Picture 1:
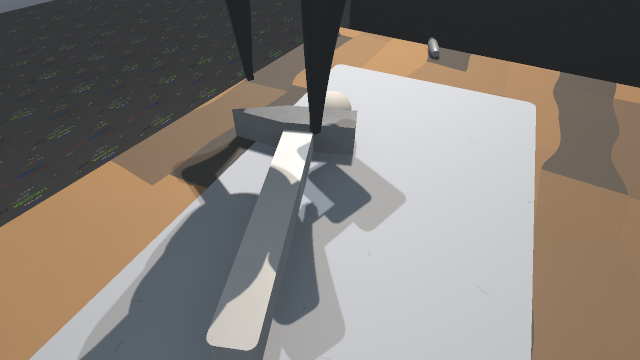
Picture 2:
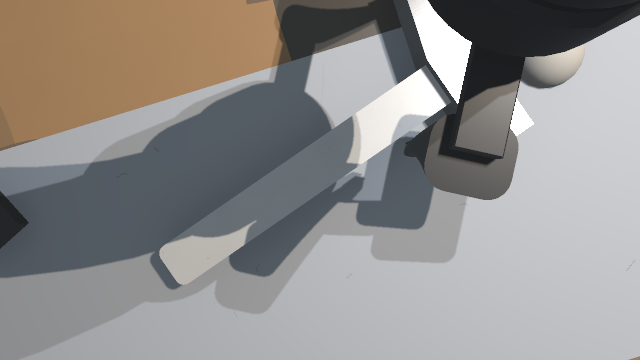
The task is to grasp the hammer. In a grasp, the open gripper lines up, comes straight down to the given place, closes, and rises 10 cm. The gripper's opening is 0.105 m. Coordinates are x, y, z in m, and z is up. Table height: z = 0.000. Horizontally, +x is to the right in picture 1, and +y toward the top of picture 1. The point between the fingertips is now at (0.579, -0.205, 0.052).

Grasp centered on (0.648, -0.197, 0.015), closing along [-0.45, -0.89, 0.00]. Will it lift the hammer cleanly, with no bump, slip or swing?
No
